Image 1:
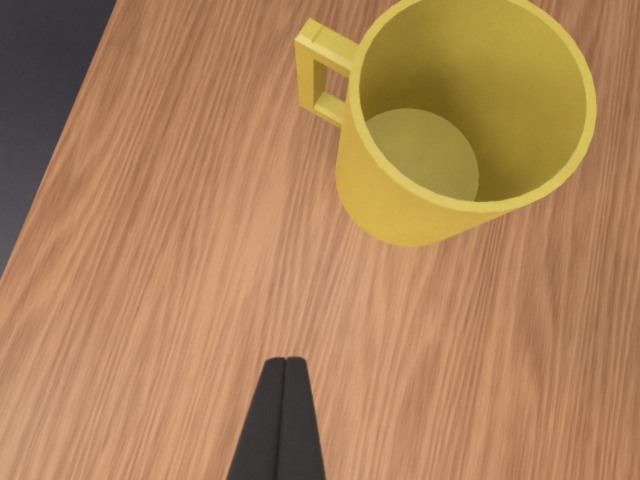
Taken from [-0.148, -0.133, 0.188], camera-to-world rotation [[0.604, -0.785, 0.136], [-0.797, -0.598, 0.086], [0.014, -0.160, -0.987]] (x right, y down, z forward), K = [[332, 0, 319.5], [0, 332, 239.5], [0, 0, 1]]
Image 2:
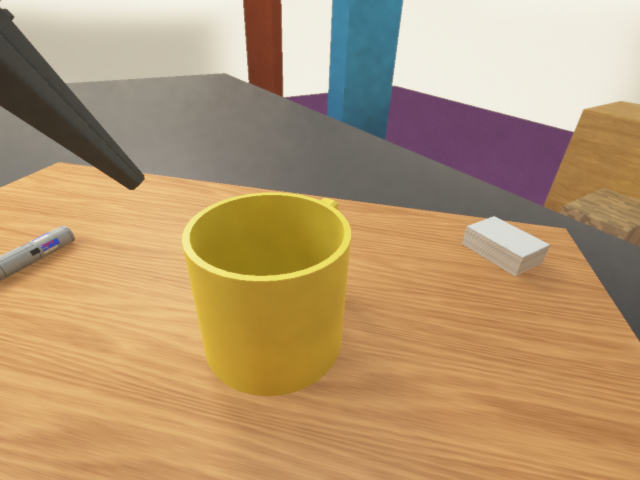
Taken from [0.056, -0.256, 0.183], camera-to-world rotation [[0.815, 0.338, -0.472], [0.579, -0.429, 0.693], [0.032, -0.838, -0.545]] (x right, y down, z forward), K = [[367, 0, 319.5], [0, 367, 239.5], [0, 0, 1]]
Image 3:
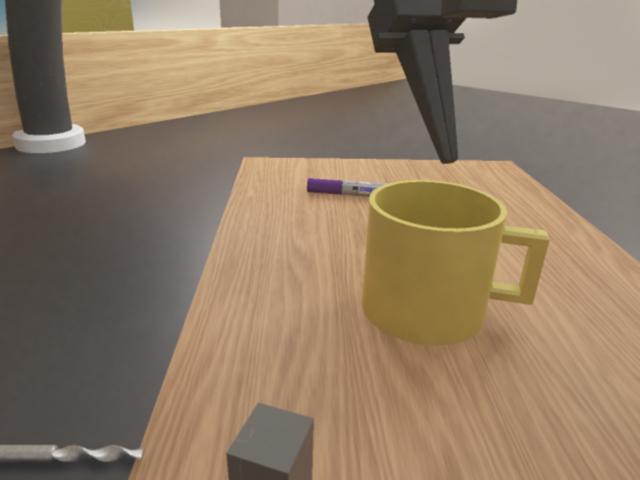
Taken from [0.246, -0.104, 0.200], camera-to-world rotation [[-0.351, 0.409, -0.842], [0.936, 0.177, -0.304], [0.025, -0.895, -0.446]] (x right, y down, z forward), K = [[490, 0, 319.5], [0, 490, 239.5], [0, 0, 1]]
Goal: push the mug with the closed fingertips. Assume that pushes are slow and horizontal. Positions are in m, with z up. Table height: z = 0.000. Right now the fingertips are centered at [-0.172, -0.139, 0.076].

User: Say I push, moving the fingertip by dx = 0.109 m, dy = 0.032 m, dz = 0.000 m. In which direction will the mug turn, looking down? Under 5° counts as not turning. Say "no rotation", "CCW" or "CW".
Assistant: CW

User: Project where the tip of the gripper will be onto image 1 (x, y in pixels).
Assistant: [399, 67]

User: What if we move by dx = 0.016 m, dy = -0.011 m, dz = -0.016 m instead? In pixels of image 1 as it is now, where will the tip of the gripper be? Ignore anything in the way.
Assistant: [340, 338]

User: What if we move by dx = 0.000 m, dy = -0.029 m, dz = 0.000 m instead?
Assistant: [359, 423]
